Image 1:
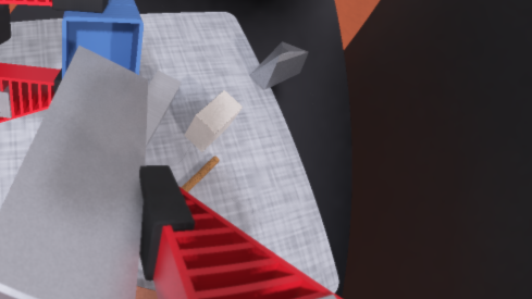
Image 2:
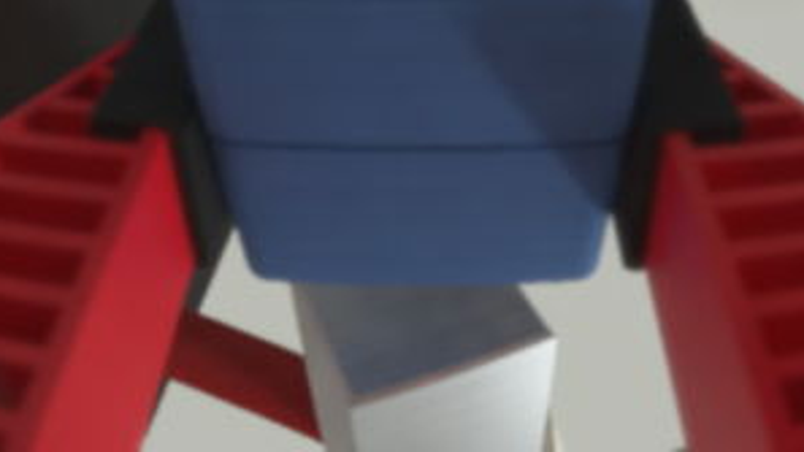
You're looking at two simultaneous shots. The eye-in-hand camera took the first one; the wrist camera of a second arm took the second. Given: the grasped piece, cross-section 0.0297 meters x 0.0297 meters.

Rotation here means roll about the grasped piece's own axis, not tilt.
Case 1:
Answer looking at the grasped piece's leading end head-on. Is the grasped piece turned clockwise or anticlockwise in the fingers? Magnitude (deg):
anticlockwise, 23 degrees
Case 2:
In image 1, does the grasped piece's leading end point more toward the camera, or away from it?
away
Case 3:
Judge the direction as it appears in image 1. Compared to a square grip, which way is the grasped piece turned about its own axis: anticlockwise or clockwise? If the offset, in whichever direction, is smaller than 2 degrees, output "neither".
clockwise
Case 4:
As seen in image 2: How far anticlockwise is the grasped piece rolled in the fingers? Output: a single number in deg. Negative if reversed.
23
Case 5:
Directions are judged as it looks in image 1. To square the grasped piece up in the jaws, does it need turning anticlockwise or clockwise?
anticlockwise
